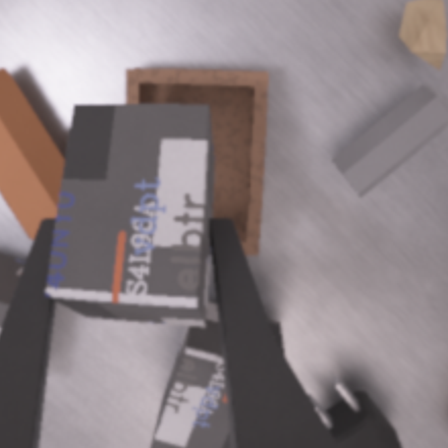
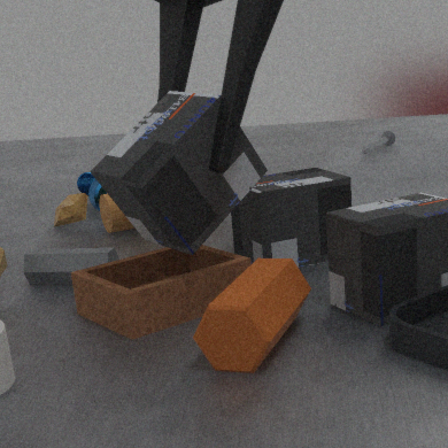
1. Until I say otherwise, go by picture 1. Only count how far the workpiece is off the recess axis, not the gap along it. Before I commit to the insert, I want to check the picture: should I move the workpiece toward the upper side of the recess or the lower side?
Move it toward the upper side in the picture.
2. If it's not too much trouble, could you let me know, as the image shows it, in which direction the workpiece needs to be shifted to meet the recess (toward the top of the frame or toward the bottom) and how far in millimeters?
Toward the top of the frame, 19 mm
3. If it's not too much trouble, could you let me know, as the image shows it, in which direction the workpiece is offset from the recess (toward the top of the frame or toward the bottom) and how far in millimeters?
Toward the bottom of the frame, 19 mm
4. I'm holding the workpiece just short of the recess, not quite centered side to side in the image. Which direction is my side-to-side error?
Leftward.
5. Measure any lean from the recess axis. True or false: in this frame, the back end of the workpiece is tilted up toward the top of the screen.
True
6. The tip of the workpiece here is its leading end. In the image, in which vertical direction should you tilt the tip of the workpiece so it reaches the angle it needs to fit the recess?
Up
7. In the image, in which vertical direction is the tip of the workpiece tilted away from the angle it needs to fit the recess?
Down
